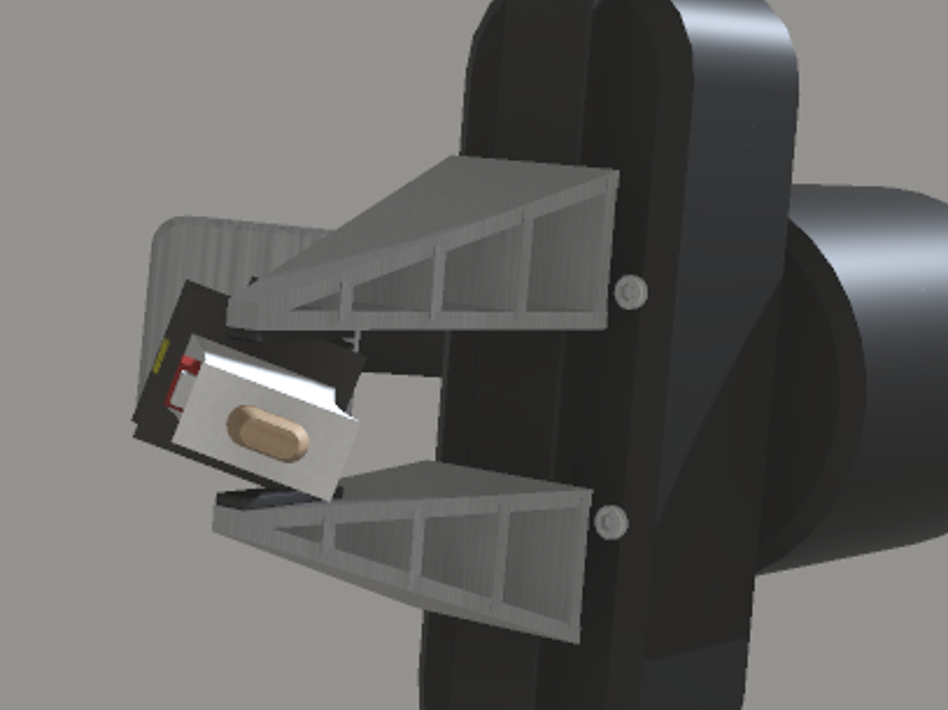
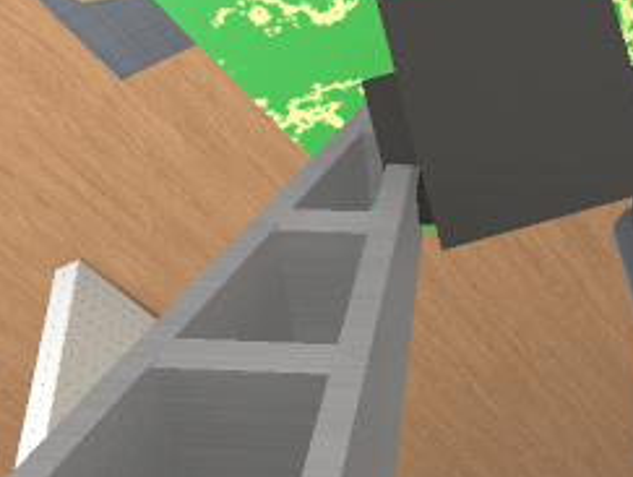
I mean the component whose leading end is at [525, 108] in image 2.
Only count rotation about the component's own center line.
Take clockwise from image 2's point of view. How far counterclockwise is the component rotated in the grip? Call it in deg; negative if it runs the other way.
17
